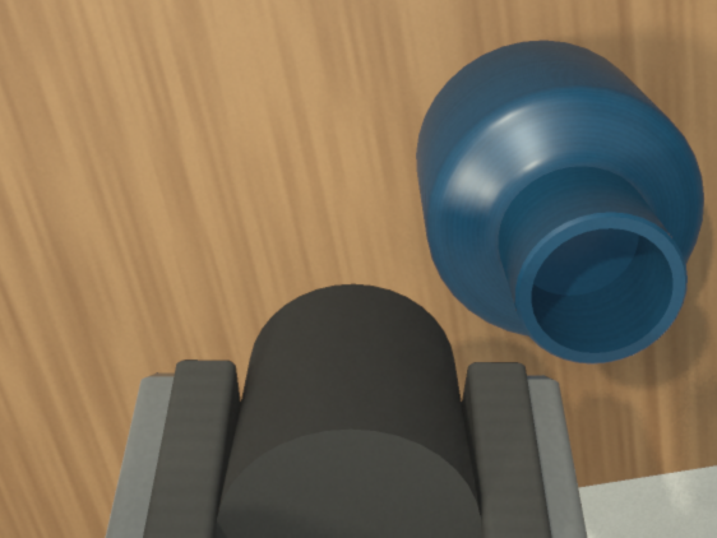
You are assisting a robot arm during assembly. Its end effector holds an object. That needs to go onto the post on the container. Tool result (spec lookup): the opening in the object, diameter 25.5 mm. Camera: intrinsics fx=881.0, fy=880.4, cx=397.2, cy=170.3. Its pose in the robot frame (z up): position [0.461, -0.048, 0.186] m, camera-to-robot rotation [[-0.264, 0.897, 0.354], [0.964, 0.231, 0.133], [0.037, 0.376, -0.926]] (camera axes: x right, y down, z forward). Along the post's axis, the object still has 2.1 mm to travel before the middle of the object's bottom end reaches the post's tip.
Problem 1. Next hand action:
Shift the object 37 mm right and 3 mm closer to the camera. Then slide it straight on.
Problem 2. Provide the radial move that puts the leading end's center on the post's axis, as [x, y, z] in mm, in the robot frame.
[-20.2, 31.5, 0.0]
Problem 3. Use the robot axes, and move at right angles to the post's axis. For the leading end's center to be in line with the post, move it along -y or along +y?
+y
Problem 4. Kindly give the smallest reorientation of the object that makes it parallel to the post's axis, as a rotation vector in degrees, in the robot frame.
[0, 0, 0]
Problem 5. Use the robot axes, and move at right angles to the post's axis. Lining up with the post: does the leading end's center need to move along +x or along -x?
-x
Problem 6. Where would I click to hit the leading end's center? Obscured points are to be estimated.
(352, 372)
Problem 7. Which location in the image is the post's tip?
(602, 292)
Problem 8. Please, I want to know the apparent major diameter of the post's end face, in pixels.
169 px
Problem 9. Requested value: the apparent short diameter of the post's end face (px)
142 px
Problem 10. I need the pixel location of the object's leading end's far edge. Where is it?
(375, 452)
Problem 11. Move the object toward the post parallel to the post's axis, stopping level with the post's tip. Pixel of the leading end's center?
(352, 364)
